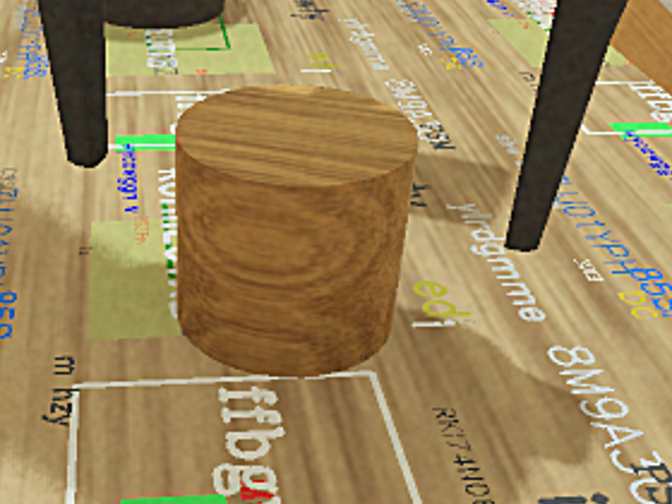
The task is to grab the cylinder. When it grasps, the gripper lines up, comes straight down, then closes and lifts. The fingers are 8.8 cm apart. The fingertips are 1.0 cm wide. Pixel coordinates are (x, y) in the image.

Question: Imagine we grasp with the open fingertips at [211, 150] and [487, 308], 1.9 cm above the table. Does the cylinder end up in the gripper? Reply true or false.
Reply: true
